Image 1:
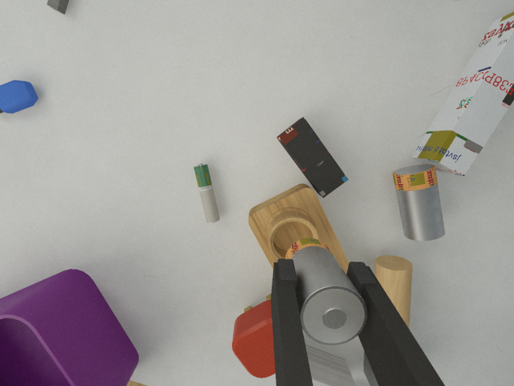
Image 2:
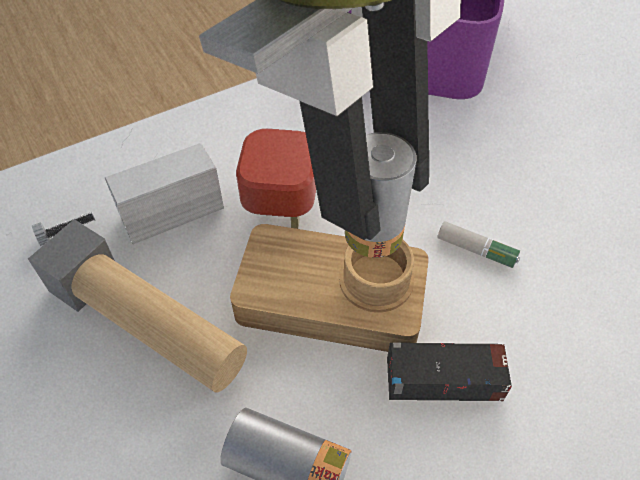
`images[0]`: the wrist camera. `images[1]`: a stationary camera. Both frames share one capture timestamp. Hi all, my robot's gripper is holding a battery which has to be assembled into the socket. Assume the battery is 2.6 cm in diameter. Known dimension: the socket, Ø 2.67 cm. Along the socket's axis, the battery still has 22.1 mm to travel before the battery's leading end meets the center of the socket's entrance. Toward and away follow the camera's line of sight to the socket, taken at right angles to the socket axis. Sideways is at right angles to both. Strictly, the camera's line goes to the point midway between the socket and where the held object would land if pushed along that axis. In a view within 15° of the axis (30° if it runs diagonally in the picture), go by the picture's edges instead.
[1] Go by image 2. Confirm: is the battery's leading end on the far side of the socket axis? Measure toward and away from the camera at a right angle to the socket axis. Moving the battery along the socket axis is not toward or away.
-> No

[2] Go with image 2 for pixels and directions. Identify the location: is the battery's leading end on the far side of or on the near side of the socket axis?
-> Near side
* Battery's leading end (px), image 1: (308,259)
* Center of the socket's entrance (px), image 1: (293,242)
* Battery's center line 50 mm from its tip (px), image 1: (333,316)
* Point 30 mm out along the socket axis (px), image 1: (302,263)
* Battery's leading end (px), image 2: (373,234)
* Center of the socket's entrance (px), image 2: (379,257)
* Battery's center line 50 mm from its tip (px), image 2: (382,155)
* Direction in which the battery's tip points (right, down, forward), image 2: [0.00, 0.60, 0.80]
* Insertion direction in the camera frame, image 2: [0.00, 0.60, 0.80]
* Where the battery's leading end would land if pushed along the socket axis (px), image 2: (370,262)
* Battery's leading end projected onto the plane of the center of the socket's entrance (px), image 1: (301,244)

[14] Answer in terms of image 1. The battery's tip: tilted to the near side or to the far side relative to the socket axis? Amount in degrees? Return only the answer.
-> 0°
